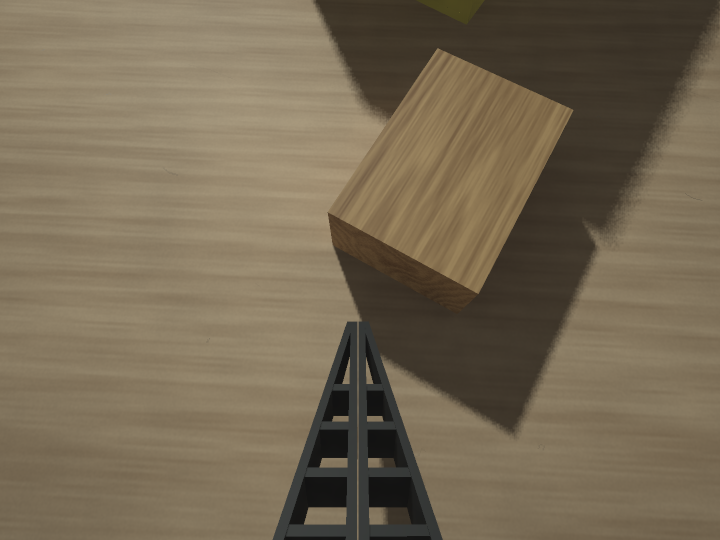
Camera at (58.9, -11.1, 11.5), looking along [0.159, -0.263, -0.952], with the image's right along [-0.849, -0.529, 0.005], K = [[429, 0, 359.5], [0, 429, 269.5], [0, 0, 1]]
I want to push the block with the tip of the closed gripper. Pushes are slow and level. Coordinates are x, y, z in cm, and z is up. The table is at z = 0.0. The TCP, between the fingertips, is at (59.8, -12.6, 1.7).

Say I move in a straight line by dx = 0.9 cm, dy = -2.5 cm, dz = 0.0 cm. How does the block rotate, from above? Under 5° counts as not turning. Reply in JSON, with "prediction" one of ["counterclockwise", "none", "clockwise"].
{"prediction": "clockwise"}

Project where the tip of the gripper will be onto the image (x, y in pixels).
(379, 226)

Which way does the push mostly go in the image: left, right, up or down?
up

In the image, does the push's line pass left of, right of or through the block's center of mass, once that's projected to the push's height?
Left of it
